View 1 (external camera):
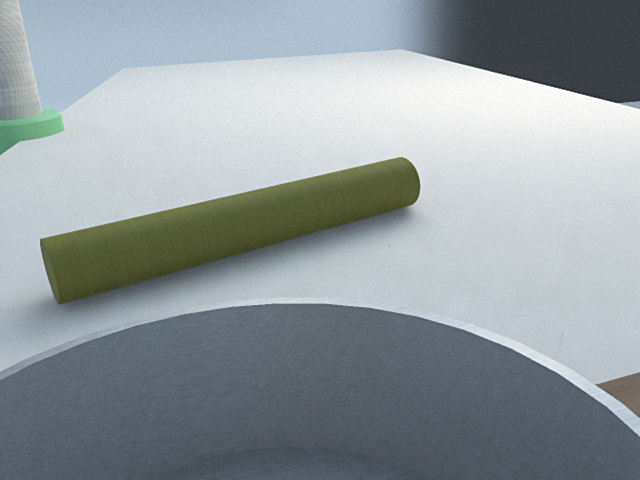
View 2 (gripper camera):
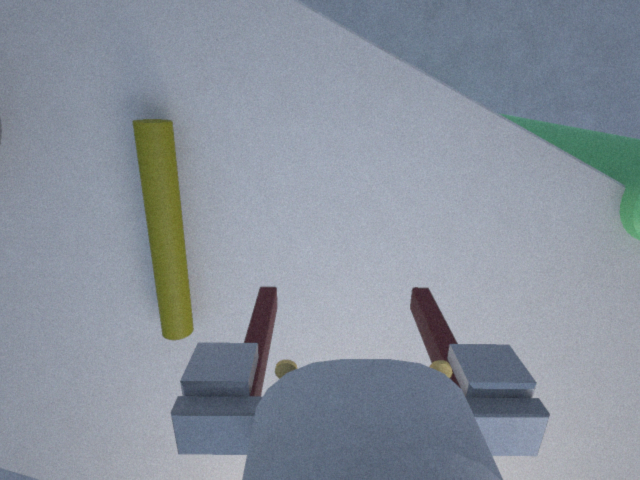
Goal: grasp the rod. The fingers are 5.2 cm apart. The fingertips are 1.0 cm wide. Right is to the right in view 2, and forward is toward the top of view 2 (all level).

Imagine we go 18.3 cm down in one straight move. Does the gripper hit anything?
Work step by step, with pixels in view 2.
Path of the gripper's tip: [343, 296] to [331, 182]
Height above the table: 21.3 cm to 3.0 cm
Nothing is in the way.
Answer: No
